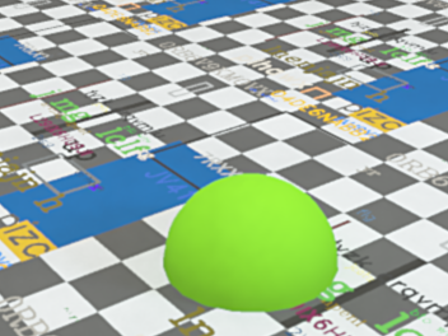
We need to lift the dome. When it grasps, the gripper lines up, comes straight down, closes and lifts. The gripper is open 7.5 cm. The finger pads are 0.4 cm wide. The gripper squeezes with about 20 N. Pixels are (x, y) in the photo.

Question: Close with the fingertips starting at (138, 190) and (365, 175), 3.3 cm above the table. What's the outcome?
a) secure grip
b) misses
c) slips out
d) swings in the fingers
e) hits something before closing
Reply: b
